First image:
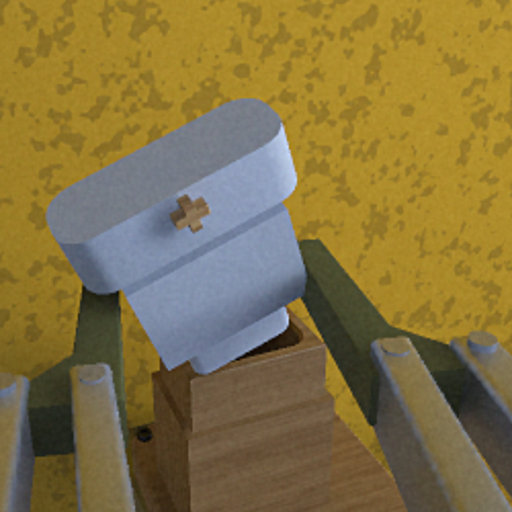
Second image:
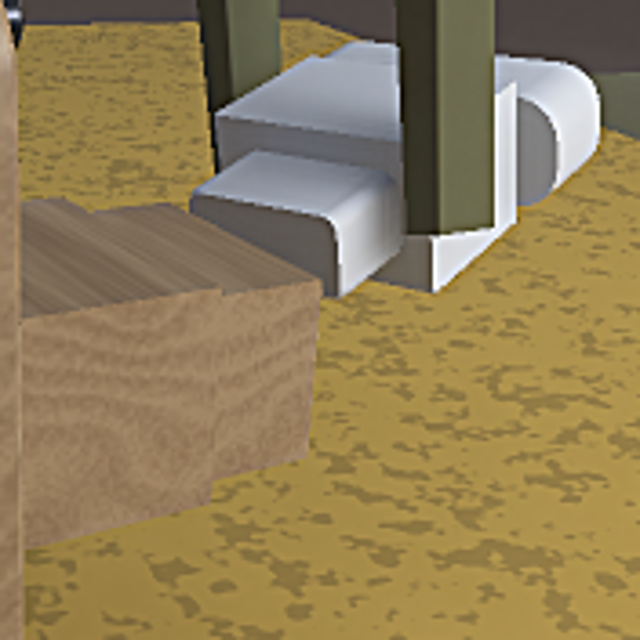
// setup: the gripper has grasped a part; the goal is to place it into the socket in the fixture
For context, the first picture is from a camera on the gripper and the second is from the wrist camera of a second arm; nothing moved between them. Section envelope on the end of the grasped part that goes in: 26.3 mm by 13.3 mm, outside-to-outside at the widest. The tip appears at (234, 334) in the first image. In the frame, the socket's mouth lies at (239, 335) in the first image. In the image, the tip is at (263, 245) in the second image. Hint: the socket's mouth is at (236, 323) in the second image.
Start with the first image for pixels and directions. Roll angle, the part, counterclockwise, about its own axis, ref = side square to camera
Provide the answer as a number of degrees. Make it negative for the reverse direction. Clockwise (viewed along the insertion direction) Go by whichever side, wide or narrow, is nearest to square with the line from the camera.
+7
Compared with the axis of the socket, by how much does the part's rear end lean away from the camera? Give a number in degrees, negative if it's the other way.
-21
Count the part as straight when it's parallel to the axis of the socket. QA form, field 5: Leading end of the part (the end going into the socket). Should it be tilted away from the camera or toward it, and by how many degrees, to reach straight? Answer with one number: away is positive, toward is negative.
-21°
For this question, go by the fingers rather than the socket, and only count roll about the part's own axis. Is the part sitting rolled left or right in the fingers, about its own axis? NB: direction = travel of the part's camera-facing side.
Right
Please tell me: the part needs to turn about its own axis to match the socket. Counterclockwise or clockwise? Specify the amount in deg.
0°
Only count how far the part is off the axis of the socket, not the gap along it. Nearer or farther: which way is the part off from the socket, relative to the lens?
Nearer
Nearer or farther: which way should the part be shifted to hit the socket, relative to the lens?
Farther
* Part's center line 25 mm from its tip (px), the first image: (207, 271)
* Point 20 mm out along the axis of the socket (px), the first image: (239, 269)
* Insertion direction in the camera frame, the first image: [0.06, 0.92, 0.38]
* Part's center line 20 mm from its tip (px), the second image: (338, 190)
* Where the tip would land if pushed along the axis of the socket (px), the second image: (218, 252)
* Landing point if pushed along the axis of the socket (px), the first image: (234, 358)
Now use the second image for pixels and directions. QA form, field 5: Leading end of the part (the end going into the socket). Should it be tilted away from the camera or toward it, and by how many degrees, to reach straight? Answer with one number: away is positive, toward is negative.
16°
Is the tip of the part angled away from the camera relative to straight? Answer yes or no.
no
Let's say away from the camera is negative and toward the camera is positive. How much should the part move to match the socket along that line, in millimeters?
+1.6 mm
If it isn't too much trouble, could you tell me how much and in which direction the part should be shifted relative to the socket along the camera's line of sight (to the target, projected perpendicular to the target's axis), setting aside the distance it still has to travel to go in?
1.6 mm toward the camera
